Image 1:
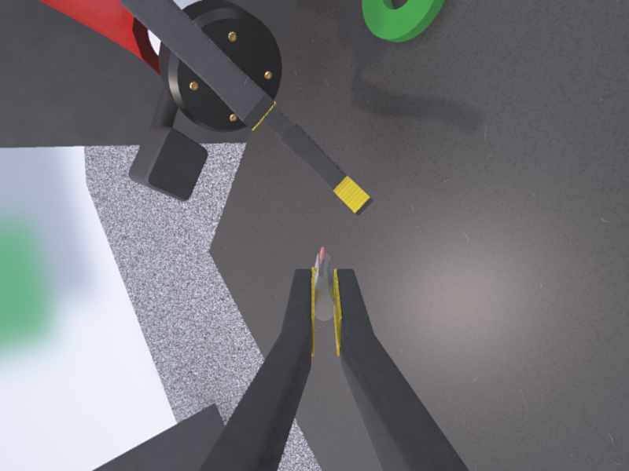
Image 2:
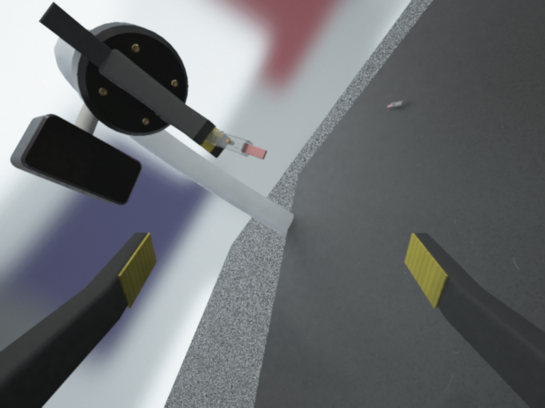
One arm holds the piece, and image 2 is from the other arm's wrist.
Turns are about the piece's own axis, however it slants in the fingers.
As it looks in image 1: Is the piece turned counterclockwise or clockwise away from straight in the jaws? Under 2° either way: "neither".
clockwise
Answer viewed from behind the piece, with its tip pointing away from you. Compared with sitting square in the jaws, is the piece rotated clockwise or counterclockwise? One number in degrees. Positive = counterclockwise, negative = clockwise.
-12
